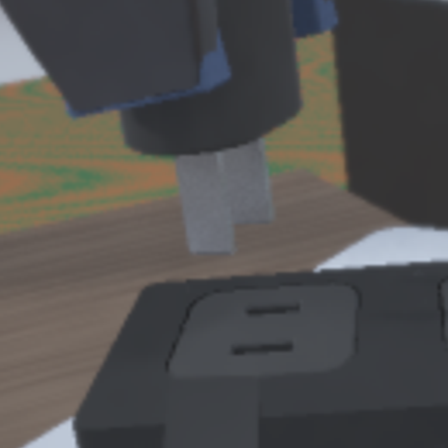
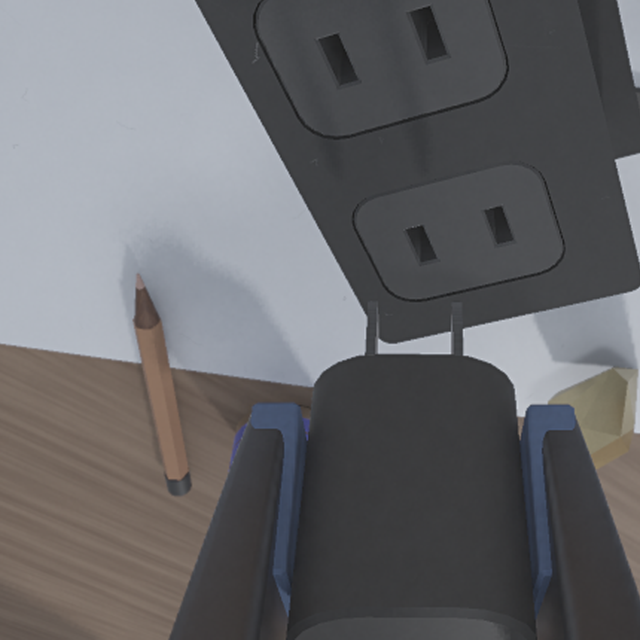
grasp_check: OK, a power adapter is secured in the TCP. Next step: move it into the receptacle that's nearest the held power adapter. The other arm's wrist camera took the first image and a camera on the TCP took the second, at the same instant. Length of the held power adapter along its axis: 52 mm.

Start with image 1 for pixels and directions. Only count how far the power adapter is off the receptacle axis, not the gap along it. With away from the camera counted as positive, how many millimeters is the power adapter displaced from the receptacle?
9.5 mm
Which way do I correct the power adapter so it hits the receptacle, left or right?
right
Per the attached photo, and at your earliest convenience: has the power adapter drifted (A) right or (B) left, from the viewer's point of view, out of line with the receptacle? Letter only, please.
B
